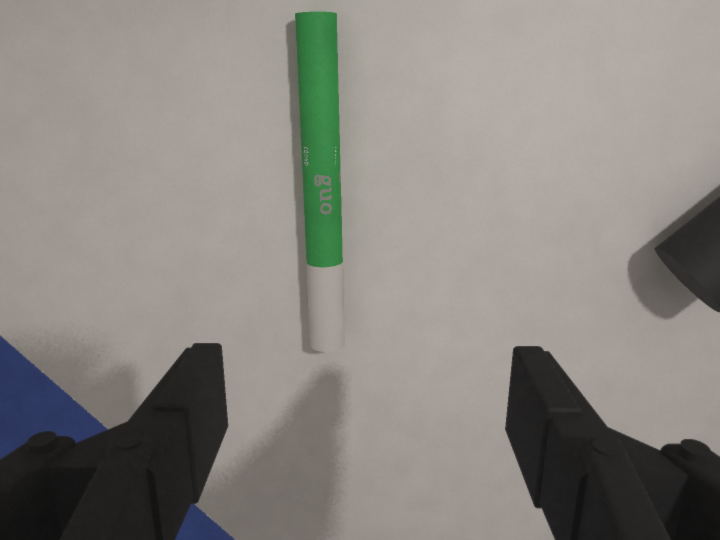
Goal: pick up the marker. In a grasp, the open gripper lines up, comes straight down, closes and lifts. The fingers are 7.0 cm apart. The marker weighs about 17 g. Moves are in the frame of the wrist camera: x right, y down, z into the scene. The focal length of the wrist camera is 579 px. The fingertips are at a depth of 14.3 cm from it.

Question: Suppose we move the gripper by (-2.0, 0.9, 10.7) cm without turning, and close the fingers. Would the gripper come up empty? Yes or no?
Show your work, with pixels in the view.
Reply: Open fingertips: (236, 357) and (398, 358)
Their height above the table: 2.5 cm
Way in: clear.
Between the pads: nothing. They close 0.9 cm short of it.
Answer: Yes

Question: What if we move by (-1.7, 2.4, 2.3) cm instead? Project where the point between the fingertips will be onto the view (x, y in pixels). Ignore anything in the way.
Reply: (305, 455)

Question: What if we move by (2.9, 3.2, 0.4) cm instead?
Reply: (481, 511)

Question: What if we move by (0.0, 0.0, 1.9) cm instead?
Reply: (364, 373)

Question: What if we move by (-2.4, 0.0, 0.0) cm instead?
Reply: (270, 387)

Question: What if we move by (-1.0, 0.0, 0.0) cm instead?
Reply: (326, 387)

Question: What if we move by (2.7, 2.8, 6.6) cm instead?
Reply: (439, 428)

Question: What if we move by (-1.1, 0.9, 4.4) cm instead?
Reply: (330, 388)

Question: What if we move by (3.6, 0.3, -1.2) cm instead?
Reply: (525, 412)
